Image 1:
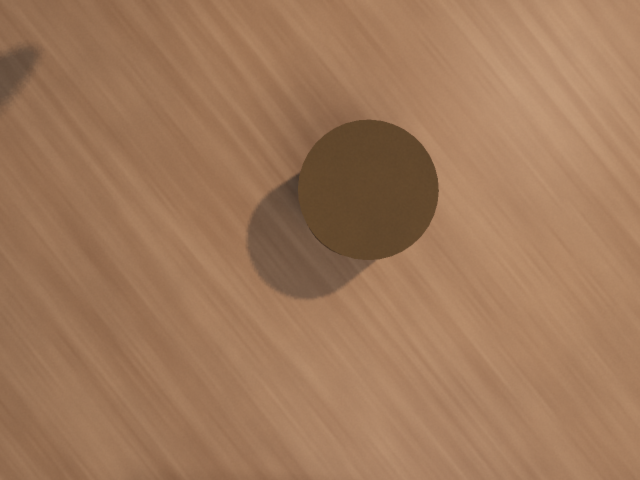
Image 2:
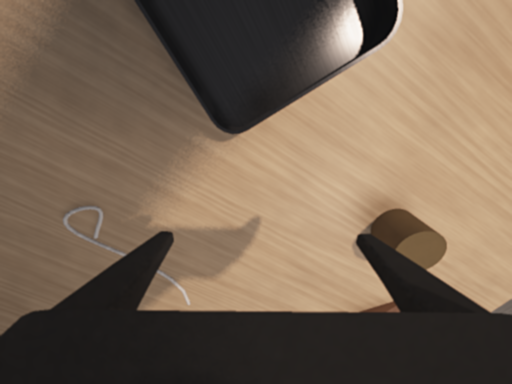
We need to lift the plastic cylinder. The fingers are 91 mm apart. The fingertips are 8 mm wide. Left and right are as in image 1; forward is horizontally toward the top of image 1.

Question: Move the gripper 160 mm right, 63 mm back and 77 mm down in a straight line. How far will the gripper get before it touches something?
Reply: All the way
